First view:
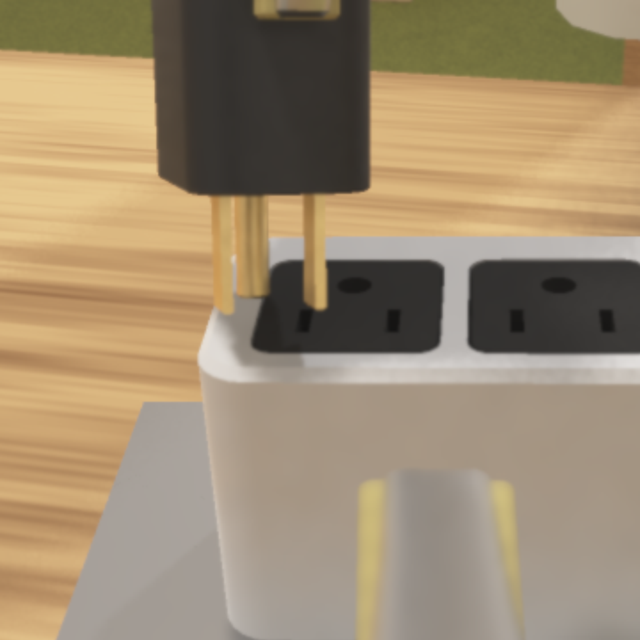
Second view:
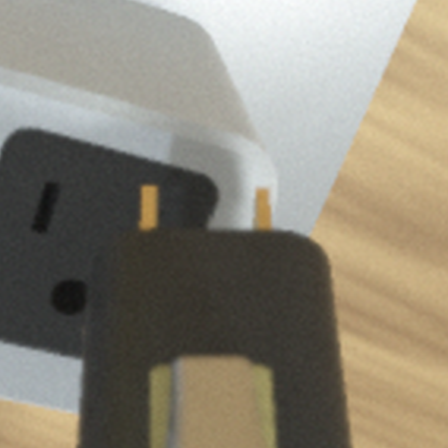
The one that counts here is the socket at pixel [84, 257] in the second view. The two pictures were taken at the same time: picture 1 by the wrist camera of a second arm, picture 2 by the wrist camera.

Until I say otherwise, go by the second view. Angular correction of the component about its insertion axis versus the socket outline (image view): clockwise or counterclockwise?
clockwise
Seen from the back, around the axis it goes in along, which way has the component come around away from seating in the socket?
Counterclockwise
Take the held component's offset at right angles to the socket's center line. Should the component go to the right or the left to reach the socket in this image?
The left
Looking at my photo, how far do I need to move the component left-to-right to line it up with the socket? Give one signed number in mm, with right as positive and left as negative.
-14 mm
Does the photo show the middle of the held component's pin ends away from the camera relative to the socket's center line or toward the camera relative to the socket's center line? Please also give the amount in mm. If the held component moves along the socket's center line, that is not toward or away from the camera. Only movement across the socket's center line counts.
Toward, 2 mm
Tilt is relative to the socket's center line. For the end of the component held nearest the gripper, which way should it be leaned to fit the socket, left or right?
right
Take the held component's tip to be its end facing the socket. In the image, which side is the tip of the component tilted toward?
Right
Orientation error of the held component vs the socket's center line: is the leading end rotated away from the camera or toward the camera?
Toward
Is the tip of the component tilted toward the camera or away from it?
toward
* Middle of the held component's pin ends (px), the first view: (261, 303)
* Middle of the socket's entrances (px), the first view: (351, 303)
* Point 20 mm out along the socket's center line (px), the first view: (345, 175)
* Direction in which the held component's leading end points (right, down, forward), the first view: [0.00, 0.96, 0.27]
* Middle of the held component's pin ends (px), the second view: (203, 237)
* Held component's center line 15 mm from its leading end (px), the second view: (205, 334)
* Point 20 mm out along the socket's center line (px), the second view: (95, 346)
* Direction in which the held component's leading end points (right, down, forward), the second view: [0.00, -0.77, 0.64]
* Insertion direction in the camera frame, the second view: [-0.12, -0.54, 0.83]
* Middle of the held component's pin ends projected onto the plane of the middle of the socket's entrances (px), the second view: (198, 218)
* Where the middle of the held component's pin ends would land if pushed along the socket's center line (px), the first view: (264, 333)
